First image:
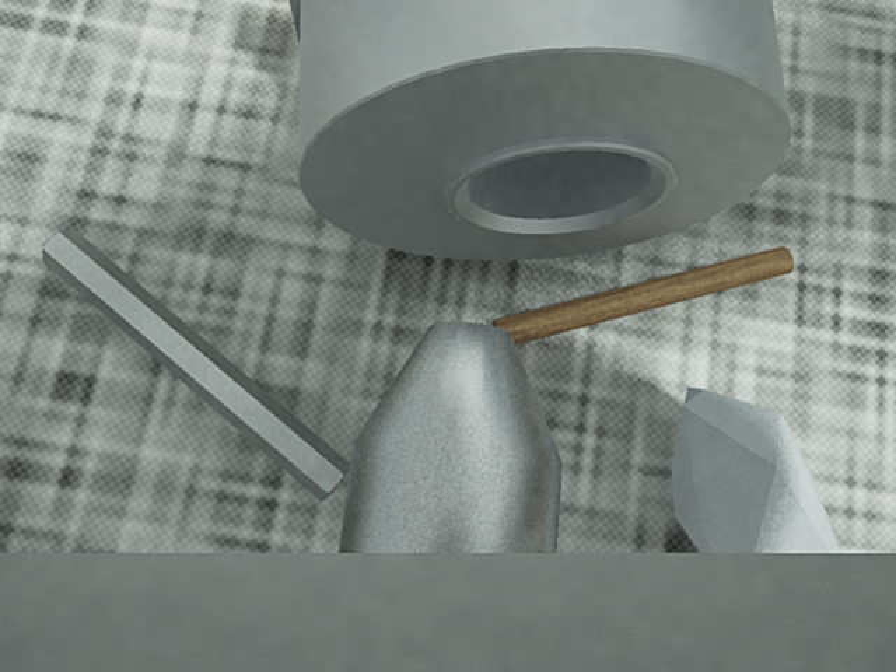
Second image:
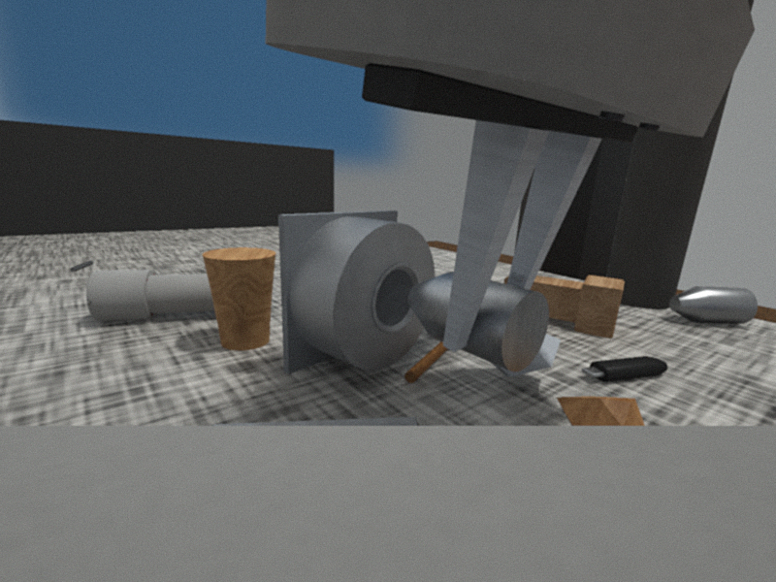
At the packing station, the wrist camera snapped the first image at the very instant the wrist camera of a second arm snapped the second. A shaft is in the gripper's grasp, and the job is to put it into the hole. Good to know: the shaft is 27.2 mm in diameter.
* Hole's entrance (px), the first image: (558,198)
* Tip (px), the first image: (470,332)
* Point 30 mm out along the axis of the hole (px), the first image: (571,387)
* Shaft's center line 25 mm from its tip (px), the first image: (450,521)
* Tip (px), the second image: (417,296)
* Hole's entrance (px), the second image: (398,299)
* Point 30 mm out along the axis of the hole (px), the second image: (450,313)
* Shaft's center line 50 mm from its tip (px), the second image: (525,331)
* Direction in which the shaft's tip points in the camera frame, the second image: [-0.65, -0.24, 0.72]
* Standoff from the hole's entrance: 23 mm
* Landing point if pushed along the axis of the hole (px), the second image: (377,285)
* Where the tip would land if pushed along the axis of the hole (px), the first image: (464,172)

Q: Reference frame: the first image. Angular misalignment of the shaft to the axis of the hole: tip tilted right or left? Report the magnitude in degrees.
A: Right, 8°

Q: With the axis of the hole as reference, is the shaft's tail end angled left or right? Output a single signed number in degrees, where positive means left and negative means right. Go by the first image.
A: 8

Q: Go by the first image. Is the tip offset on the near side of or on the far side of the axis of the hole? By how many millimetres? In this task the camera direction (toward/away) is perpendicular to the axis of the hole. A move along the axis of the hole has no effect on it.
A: Near side, 12 mm

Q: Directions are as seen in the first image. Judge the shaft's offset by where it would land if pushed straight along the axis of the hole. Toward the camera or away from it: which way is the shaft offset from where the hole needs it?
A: Toward

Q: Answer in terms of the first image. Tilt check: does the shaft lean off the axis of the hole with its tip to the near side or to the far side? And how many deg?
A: Far side, 2°

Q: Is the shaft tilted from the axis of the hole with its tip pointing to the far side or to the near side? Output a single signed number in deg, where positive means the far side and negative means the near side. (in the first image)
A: 2
